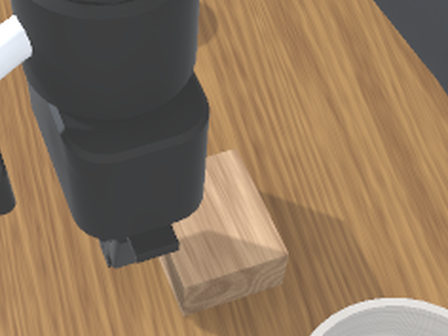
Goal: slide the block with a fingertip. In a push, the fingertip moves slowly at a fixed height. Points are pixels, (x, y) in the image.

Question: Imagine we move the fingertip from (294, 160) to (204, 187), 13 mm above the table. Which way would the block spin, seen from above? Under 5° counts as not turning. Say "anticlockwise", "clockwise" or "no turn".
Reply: anticlockwise
